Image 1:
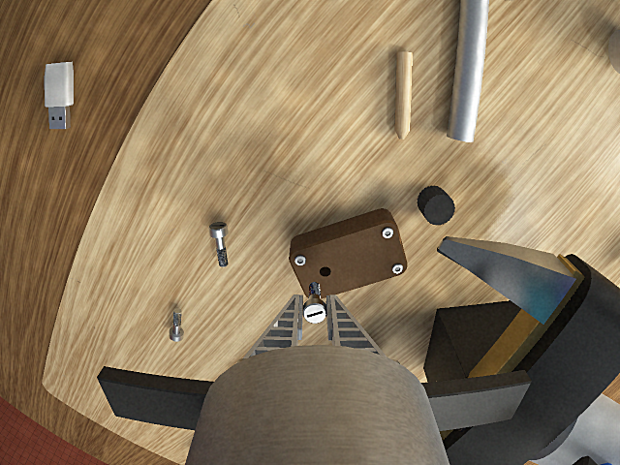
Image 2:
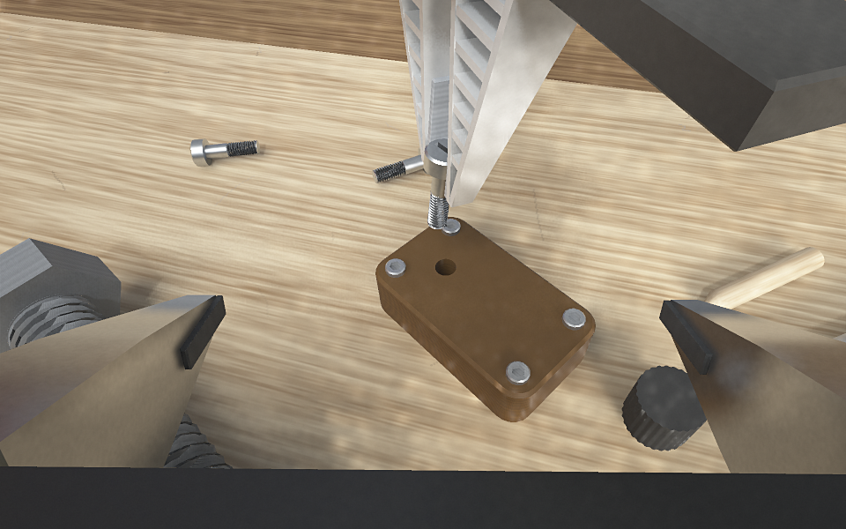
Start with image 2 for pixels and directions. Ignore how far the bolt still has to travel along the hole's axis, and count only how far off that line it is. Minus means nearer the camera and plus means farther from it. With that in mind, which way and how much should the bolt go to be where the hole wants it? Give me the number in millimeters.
-4.8 mm

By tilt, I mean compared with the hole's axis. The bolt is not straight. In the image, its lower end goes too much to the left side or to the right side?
left

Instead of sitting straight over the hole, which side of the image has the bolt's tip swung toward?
Left

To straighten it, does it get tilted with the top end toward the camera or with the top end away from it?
Top toward

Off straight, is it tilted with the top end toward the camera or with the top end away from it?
Top away

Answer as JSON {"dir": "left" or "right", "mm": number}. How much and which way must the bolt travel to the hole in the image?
{"dir": "right", "mm": 2.1}

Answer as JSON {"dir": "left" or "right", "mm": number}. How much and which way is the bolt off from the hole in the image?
{"dir": "left", "mm": 2.1}
